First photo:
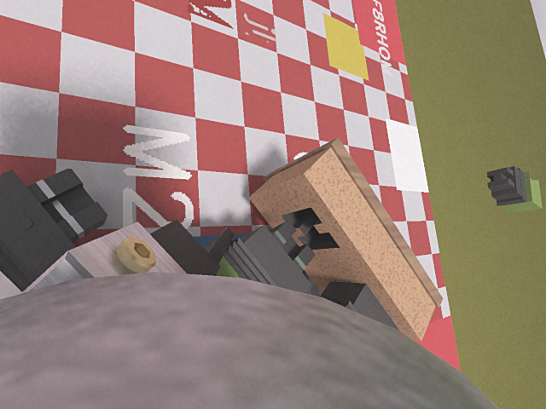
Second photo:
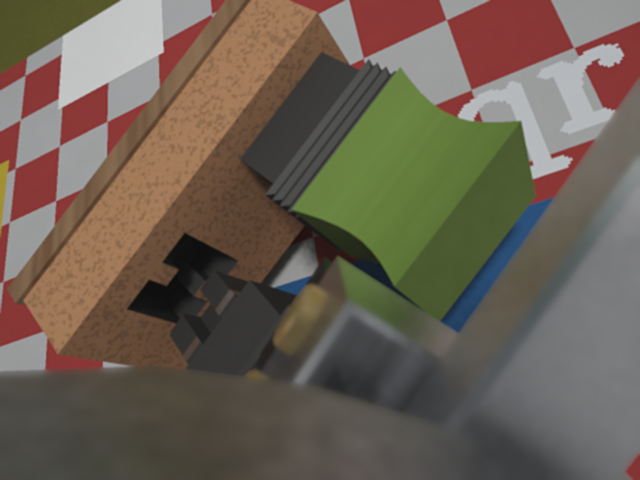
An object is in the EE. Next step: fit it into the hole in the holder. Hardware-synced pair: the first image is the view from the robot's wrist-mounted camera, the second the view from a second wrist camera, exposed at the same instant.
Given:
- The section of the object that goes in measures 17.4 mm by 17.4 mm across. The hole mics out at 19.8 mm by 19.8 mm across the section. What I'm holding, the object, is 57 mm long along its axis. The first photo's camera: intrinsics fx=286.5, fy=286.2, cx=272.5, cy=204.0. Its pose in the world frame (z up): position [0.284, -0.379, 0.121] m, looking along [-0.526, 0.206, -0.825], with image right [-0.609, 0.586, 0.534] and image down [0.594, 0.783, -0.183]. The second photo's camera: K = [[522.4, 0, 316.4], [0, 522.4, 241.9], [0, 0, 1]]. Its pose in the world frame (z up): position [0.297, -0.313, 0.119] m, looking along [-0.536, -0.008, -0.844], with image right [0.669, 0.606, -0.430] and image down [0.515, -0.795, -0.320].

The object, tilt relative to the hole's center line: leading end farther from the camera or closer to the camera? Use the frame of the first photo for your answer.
farther
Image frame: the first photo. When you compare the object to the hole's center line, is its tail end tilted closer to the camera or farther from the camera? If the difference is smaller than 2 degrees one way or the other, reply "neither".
closer
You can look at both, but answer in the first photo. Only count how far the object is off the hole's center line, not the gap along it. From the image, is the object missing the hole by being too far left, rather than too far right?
Yes
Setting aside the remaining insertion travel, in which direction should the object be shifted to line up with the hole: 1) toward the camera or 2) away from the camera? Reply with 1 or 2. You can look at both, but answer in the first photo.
1
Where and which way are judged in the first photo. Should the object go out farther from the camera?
No
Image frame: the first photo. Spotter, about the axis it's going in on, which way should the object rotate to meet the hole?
Clockwise
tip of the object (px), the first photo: (289, 242)
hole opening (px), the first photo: (309, 230)
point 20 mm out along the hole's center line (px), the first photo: (279, 265)
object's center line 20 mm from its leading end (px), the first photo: (259, 274)
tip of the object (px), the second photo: (219, 308)
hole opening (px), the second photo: (186, 283)
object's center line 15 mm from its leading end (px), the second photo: (253, 352)
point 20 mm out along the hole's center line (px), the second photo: (239, 338)
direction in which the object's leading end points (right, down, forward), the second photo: [-0.58, -0.54, 0.61]
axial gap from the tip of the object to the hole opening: 6.7 mm
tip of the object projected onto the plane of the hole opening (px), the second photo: (203, 291)
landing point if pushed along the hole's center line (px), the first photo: (299, 231)
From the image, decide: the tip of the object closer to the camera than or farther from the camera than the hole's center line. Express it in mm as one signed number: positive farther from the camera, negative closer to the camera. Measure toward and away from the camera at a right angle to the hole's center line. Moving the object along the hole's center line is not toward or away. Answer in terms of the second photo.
6.2
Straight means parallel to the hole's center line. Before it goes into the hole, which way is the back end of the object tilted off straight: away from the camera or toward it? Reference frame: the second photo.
The back end is tilted 4.1° toward the camera.
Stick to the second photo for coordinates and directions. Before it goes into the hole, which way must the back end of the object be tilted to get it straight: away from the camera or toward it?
The back end must be tilted 4.1° away from the camera.
